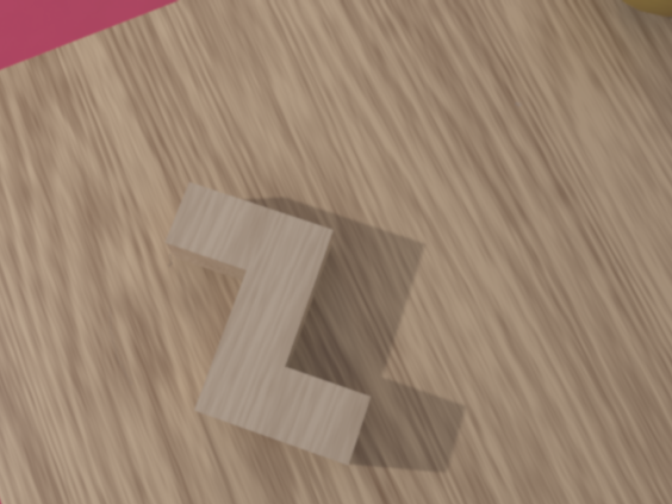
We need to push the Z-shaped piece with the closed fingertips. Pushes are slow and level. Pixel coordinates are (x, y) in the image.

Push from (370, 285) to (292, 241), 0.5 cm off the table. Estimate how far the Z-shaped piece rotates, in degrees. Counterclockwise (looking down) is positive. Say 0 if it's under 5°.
19
